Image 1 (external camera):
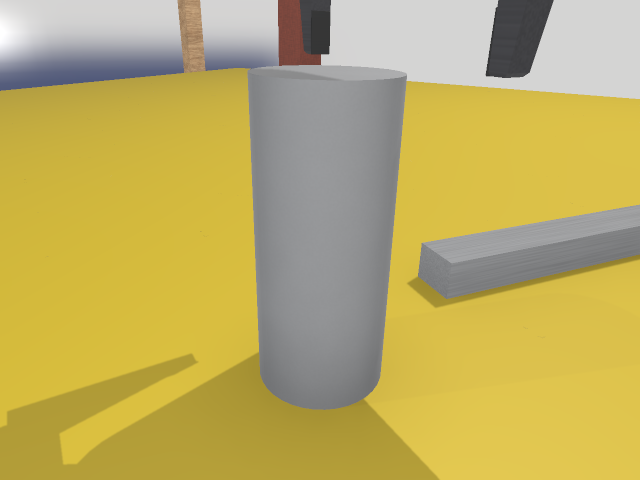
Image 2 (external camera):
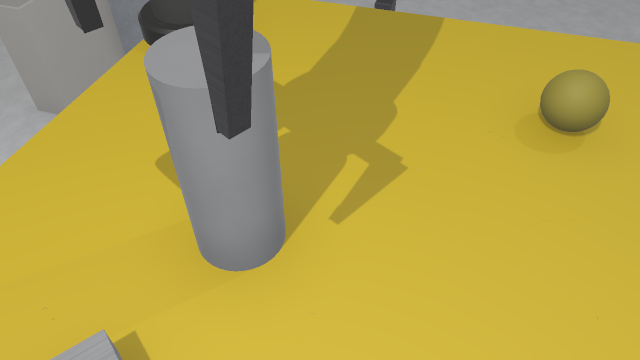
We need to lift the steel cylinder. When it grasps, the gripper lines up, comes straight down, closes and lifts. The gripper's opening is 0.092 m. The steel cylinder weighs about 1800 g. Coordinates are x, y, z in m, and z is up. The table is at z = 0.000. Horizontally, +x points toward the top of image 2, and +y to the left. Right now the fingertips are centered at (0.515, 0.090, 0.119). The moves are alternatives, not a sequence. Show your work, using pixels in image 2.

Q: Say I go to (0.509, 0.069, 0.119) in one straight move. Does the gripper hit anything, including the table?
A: Path of the gripper's tip: (152, 72) to (204, 82)
Height above the table: 0.119 m to 0.119 m
Nothing is in the way.
Answer: No.

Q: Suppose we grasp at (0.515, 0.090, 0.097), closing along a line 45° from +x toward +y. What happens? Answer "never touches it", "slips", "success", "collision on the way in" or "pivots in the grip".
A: Open fingertips: (110, 75) and (235, 175)
Their height above the table: 0.097 m
Way in: clear.
The fingers overlap it by 0.020 m from their tips.
They meet a corner or a slope.
That's too steep for friction to hold.
Answer: slips
